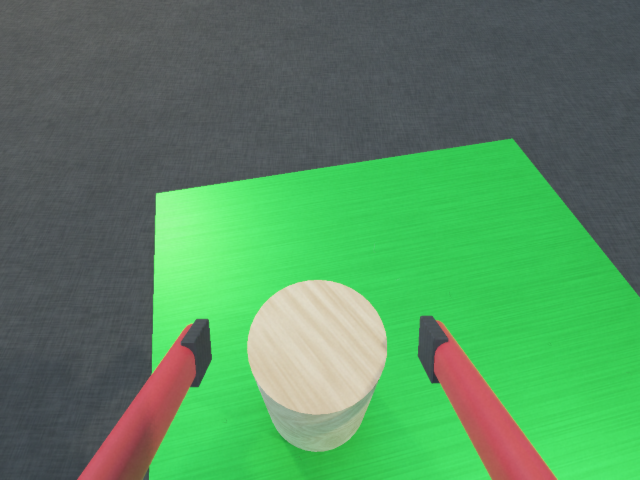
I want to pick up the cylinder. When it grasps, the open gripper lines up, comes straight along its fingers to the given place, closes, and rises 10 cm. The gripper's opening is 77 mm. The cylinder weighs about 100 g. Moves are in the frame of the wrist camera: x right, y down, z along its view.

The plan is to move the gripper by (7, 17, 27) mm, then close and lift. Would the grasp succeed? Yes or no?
Yes
